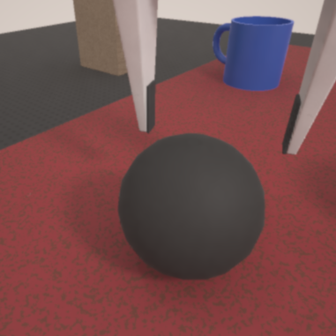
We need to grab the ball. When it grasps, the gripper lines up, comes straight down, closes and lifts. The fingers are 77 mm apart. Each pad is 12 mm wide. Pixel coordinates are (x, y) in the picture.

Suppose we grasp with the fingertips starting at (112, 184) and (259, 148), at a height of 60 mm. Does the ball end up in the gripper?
No.
